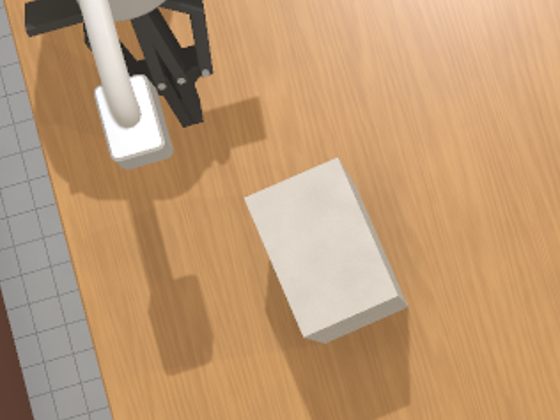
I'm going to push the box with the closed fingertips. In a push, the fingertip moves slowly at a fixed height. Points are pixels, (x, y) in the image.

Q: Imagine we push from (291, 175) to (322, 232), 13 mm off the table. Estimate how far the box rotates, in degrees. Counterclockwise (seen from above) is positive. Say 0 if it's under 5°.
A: 0
